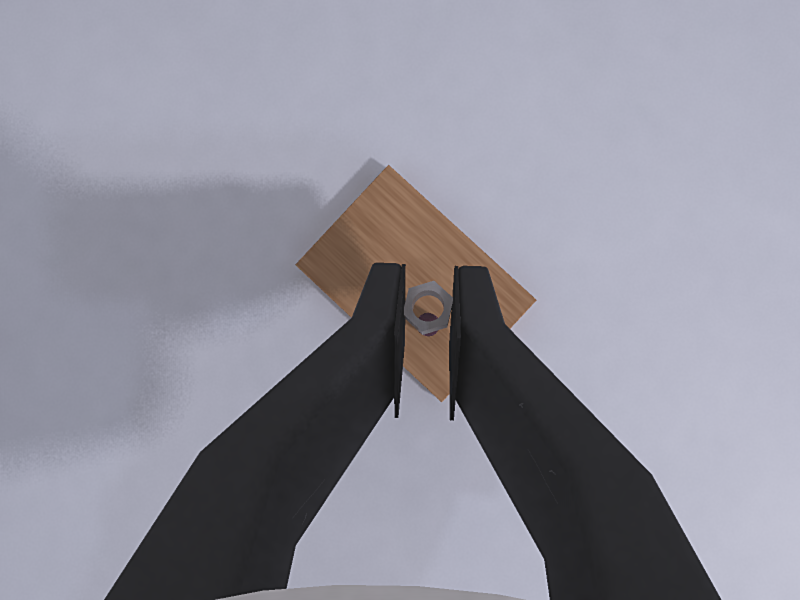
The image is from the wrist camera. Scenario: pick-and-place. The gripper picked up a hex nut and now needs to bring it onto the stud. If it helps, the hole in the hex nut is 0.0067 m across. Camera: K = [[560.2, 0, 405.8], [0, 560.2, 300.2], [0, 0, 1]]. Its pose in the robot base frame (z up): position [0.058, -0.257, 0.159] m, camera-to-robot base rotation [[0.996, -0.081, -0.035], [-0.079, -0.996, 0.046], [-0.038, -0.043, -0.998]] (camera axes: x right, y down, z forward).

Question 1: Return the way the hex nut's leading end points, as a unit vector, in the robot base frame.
[0.00, -0.17, -0.99]

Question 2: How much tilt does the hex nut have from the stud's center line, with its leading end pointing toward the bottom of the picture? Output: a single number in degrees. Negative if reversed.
9

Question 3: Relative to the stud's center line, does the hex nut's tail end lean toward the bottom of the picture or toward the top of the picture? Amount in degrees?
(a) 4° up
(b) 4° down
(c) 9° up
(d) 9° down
c

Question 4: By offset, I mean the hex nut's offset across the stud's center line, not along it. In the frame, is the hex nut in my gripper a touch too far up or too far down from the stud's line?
up

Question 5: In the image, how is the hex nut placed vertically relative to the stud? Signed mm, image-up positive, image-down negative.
+3 mm

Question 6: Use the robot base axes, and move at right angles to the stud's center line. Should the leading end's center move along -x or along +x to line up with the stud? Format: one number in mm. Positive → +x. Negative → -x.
0

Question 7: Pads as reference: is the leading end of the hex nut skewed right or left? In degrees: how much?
Right, 1°

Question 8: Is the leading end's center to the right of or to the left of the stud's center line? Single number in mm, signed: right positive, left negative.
0

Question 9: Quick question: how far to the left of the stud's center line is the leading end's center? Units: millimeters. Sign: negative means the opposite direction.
0

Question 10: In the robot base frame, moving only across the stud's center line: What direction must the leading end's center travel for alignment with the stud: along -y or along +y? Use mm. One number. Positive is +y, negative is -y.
-3

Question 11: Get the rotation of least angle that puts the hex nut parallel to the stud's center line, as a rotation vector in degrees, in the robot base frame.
[10, 0, 0]
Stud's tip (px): (428, 324)
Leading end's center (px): (428, 310)
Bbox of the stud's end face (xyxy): [416, 312, 439, 336]
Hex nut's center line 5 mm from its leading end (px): (428, 305)
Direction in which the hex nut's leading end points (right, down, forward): [0.06, 0.21, 0.98]

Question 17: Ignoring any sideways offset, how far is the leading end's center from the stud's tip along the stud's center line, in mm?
Hard to tell when looking along the axis: roughly 12 to 26 mm. A look from the side would settle it.
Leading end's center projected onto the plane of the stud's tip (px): (428, 312)
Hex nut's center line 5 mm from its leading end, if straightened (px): (428, 309)
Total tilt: 10°
